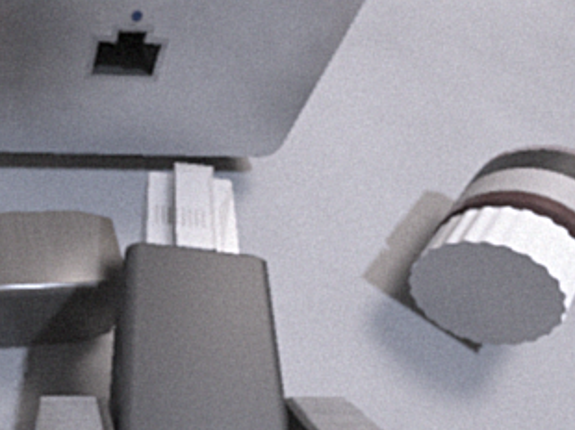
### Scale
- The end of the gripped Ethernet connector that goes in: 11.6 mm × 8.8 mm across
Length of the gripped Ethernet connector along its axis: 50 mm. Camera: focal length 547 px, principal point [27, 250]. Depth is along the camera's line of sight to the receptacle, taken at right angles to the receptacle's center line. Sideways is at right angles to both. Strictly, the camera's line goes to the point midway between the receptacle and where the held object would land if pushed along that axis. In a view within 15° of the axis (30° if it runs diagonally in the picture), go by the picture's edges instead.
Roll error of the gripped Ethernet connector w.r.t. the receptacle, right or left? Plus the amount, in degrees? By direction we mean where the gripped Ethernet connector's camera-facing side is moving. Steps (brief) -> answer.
Across its tip, its midline runs from [145, 186] to [224, 195]
Matched to the receptacle, that would run from [146, 184] to [223, 197]
So it's rolled about 5° left
=> Left, 5 degrees

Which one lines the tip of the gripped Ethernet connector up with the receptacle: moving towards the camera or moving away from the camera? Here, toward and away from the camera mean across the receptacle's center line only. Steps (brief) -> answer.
Tip at [184, 190], receptacle at [125, 59]
Gap along the axis ≈ 33.4 mm
Pushed straight in, it lands at [141, 63]
Its miss has a component of 9.4 px away from the camera
Scale that way ≈ 4.54 px/mm
Offset = 9.4 / 4.54 = 2.1 mm
=> Towards

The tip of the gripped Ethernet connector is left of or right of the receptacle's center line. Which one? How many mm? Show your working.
Tip at [184, 190], receptacle at [125, 59]
Gap along the axis ≈ 33.4 mm
Pushed straight in, it lands at [141, 63]
Its miss has a component of 13.6 px right
Scale that way ≈ 5.62 px/mm
Offset = 13.6 / 5.62 = 2.4 mm
=> Right, 2.4 mm

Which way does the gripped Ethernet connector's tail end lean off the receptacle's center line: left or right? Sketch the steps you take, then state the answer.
Tip at [184, 190]
30 mm back along its center line: [189, 378]
If it were straight, that would be at [247, 377]
The difference has a component of 55.8 px left
At about 8.98 px/mm, that's 55.8 / 8.98 = 6.2 mm
Its tail end leans asin(6.2 / 30) = 12° that way, so its tip points right
=> Left

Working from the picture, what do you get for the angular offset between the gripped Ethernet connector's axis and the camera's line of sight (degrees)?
46 degrees

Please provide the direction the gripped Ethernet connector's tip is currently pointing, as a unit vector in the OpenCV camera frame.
[0.15, -0.79, 0.59]

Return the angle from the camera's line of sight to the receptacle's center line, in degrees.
35 degrees

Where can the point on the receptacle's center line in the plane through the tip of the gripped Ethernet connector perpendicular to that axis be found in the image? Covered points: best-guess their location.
[165, 187]

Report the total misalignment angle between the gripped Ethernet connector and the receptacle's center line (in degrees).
12 degrees
